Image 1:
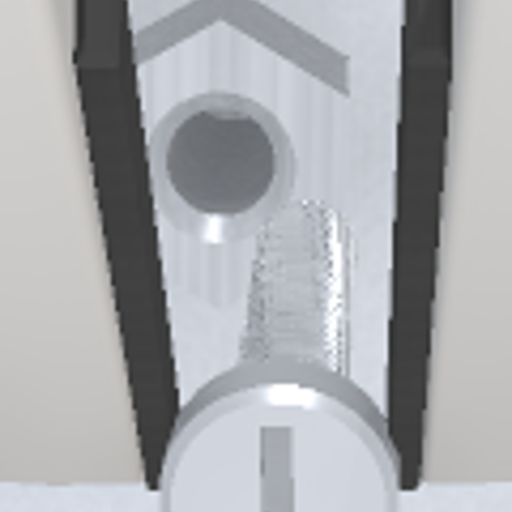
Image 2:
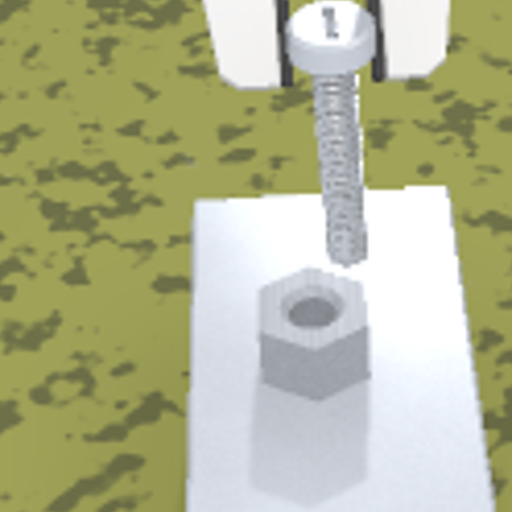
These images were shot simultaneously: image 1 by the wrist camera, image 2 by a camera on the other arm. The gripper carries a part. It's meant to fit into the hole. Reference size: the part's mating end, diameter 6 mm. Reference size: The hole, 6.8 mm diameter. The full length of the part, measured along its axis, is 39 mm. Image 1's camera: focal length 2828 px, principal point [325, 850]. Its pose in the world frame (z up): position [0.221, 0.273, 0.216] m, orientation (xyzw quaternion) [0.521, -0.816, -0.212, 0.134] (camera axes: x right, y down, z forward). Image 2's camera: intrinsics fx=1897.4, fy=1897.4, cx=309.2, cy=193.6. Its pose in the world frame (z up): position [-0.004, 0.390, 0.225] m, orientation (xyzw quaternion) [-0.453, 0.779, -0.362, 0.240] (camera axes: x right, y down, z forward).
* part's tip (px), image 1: [306, 247]
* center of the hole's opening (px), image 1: [220, 168]
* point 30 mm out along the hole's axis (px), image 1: [200, 323]
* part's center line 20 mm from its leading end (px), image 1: [293, 363]
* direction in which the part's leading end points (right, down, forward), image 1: [0.03, -0.49, 0.87]
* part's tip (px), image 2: [348, 254]
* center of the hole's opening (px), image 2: [312, 306]
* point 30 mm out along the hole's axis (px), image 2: [302, 141]
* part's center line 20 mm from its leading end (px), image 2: [339, 142]
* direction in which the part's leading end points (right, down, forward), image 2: [0.07, 0.77, 0.63]
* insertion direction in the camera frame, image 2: [0.05, 0.78, 0.62]
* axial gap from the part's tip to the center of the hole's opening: 11 mm
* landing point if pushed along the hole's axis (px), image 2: [350, 311]
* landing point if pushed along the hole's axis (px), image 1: [307, 195]

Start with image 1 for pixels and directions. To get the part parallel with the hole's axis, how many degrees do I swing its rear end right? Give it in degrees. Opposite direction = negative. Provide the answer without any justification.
+1

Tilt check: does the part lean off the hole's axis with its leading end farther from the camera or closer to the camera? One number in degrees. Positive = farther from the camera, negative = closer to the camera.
-1

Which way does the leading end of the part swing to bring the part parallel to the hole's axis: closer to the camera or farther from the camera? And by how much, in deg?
1 deg farther

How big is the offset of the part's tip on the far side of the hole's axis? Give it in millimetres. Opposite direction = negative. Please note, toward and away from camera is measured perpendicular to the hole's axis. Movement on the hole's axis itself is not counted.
+1

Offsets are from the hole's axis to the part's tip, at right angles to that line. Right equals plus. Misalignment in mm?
6 mm

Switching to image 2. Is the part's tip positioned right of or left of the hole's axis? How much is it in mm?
6 mm right

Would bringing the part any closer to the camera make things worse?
Yes

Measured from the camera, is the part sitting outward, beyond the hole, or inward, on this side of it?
Inward
